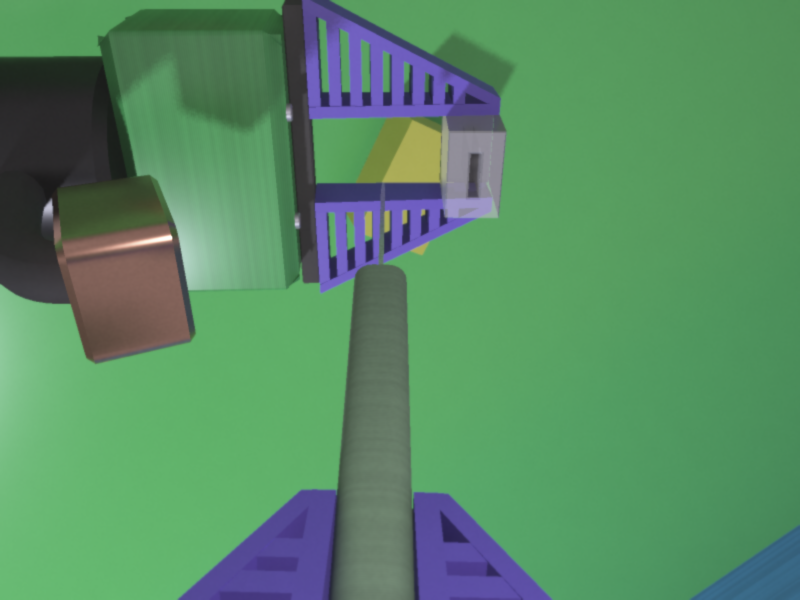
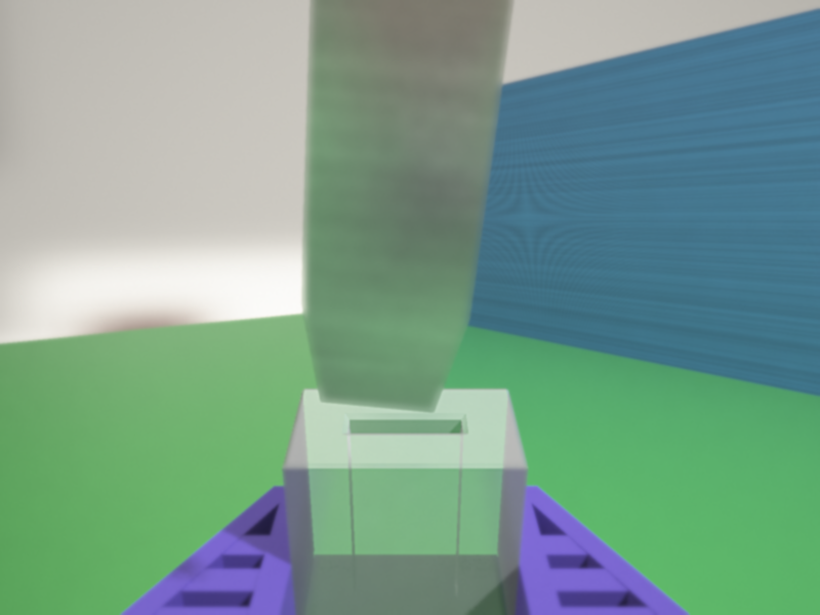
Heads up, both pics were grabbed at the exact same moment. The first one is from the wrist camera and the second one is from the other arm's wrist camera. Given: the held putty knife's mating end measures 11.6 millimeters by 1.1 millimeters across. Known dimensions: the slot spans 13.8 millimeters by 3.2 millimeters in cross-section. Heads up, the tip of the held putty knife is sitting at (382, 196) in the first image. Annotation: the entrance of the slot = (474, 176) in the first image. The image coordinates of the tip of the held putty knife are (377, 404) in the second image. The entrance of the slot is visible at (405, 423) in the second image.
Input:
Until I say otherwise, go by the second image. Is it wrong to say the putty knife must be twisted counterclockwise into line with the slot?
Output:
No
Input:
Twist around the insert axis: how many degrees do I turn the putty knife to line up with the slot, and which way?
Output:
2°, counterclockwise
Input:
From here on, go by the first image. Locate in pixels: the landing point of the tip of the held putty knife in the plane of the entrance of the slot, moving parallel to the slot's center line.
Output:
(384, 169)
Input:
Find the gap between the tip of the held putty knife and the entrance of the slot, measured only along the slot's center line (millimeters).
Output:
20
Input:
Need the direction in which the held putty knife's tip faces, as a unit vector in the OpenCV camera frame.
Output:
[0.00, -0.60, 0.80]
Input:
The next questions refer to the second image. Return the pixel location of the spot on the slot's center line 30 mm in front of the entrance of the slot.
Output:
(404, 177)
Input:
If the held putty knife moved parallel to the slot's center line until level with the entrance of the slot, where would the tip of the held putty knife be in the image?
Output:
(381, 598)
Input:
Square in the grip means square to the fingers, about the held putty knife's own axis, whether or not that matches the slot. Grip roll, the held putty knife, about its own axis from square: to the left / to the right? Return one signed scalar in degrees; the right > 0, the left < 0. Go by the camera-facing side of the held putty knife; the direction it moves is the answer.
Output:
0
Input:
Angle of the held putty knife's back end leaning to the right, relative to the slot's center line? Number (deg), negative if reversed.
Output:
5
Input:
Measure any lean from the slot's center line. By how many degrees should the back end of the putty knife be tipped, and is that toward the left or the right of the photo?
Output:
5°, toward the left.
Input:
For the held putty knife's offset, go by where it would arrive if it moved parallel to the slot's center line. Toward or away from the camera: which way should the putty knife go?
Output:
Away from the camera
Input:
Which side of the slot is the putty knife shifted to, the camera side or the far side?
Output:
The camera side, 27 mm.
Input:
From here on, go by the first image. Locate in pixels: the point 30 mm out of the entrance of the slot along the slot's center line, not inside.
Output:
(485, 220)
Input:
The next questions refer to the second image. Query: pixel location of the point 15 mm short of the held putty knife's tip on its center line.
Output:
(393, 211)
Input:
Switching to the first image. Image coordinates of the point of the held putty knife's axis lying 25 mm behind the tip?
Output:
(381, 246)
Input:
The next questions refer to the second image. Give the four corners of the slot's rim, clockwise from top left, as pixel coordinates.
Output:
(349, 415), (461, 415), (463, 430), (347, 430)
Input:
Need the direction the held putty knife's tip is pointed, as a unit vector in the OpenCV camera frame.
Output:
[-0.09, 0.91, 0.41]
